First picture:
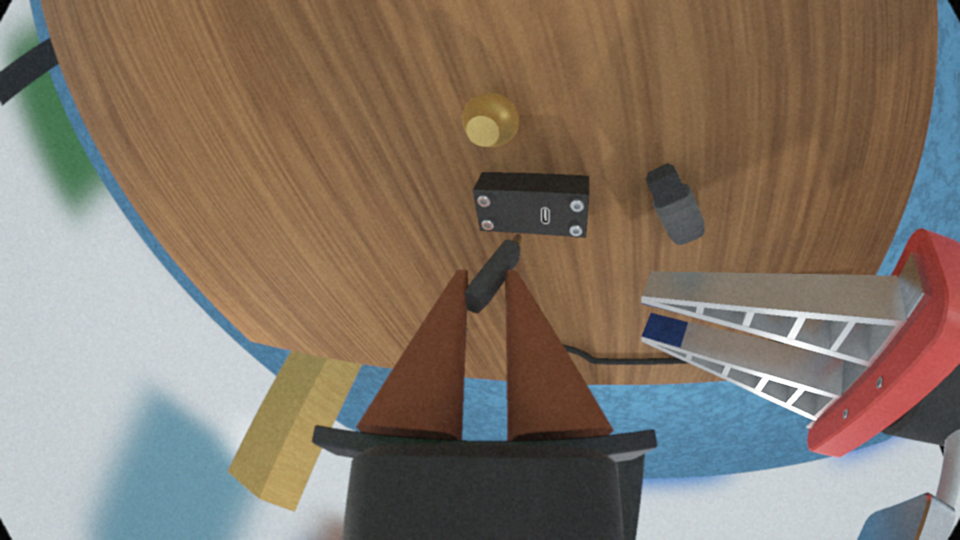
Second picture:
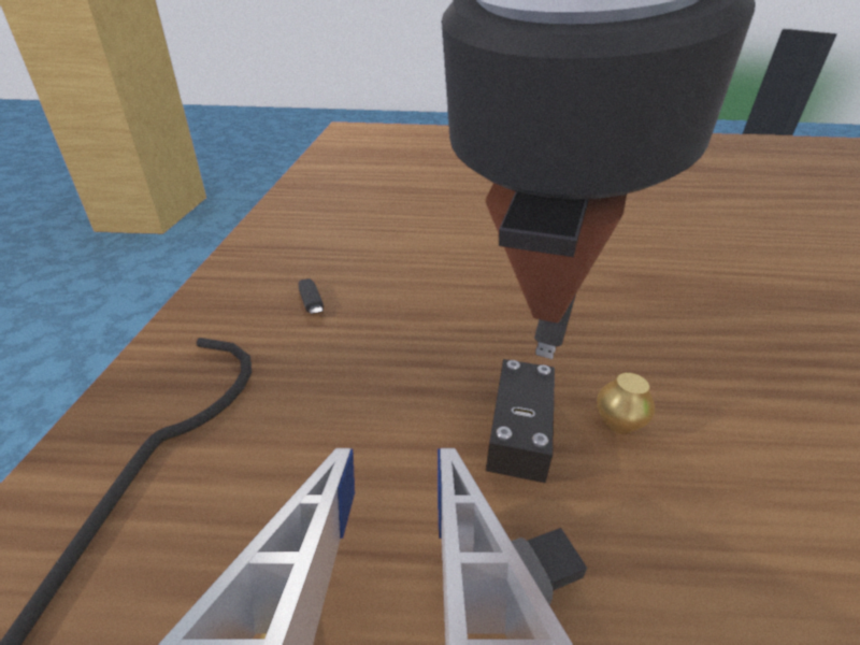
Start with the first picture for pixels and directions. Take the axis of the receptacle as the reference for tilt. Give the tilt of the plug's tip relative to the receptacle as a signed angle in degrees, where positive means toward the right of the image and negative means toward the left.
+15°
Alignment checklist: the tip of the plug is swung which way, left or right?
right
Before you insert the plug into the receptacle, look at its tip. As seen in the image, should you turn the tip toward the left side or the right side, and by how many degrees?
The left side, 15 degrees
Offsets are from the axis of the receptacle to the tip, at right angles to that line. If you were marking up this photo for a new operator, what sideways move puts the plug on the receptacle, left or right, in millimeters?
Right, 9.3 mm
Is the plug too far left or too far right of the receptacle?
left
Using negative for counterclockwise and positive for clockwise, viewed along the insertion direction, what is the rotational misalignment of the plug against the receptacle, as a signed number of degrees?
+8°
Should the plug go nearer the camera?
No
